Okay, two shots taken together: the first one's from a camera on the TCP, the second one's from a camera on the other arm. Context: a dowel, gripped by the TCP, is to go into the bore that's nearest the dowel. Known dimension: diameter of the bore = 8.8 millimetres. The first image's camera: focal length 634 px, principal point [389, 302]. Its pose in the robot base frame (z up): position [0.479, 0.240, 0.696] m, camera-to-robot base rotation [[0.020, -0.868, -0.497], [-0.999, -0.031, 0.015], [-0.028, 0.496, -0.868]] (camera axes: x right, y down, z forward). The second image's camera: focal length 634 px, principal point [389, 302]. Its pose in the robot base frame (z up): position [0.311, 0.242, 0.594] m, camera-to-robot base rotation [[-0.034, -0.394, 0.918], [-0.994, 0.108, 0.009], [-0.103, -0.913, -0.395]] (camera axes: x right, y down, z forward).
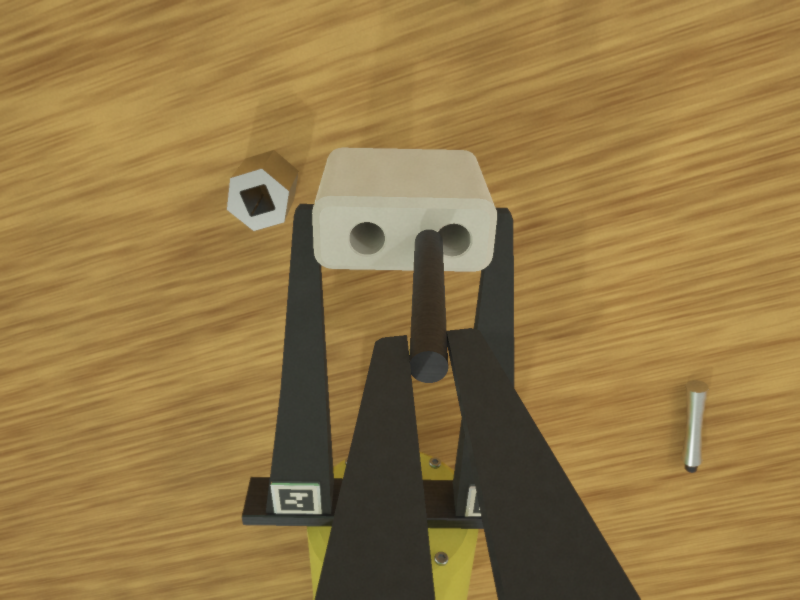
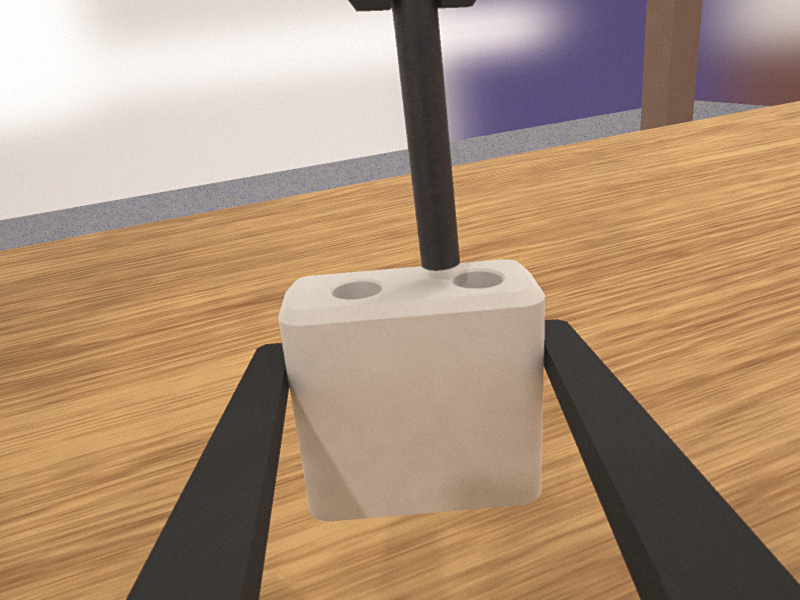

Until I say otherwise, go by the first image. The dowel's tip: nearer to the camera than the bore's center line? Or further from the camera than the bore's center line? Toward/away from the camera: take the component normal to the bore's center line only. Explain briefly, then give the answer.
The first image: tip at [428, 242], bore at [453, 240]
The second image: tip at [440, 263], bore at [477, 278]
Let g be the gap along the axis, d the offset away from the first image's camera, and s the offset to the right in the first image
s ≈ -5.9 mm
In the first image it looks -0.9 mm out along the axis: 0.42 g + 0.91 d + 0.04 s = -0.9
In the second image it looks 2.8 mm out along the axis: 0.93 g - 0.34 d + 0.13 s = 2.8
Solving: g = 3.1 mm, d = -2.1 mm
=> nearer
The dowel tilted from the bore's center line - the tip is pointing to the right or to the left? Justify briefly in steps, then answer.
Tip at [428, 242]
50 mm back along its center line: [428, 363]
If it were straight, that would be at [443, 361]
The difference has a component of 14.7 px to the left
At about 5.75 px/mm, that's 14.7 / 5.75 = 2.6 mm
Its back end leans asin(2.6 / 50) = 3° that way, so its tip points to the right
=> right
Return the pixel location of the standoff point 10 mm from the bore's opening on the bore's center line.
[456, 258]
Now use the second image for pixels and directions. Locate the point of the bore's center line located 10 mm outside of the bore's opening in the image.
[476, 223]
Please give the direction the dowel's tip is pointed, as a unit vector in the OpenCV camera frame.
[0.13, 0.91, 0.40]
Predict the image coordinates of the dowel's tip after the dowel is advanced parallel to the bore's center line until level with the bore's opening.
[441, 279]
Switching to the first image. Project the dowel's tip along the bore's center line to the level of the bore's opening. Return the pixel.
[428, 237]
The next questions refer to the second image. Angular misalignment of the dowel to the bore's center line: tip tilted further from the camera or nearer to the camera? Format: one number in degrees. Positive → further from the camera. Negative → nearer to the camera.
+1
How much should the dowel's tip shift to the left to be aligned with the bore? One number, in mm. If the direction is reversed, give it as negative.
-6.3
